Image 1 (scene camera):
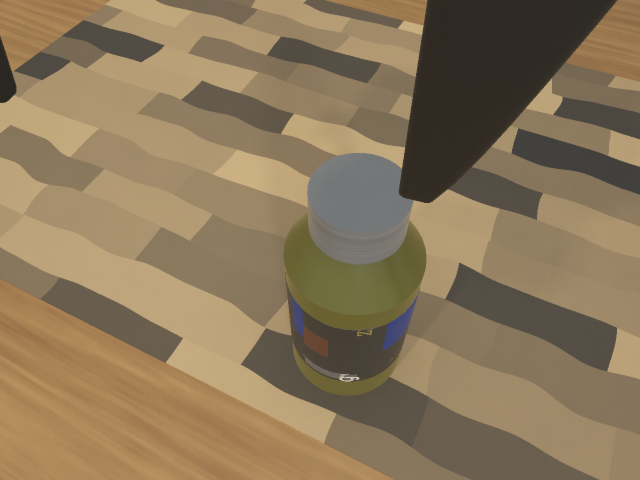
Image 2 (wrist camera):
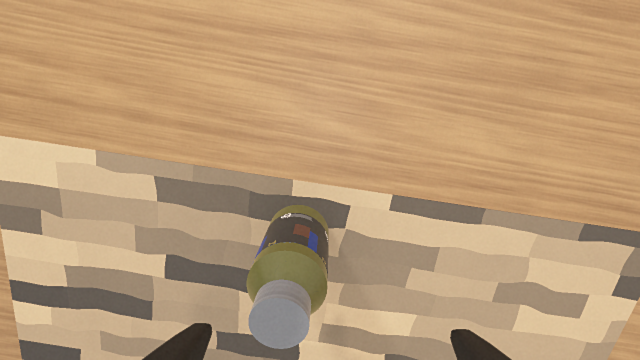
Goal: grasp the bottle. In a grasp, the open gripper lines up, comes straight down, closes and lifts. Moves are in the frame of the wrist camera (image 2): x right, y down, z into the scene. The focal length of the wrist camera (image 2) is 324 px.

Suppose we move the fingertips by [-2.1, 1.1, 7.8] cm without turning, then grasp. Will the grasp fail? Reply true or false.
false
